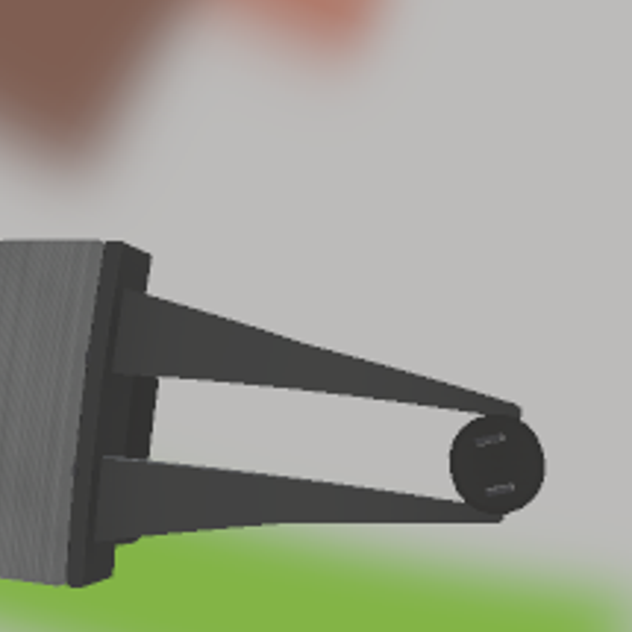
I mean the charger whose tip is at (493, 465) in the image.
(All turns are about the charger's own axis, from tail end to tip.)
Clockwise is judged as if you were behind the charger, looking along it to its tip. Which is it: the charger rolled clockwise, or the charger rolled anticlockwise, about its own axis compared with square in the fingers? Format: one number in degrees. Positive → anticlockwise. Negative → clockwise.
-21

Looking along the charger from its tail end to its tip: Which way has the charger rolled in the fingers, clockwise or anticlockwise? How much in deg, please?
Clockwise, 21 degrees

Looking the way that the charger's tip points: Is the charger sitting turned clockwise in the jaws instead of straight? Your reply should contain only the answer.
Yes
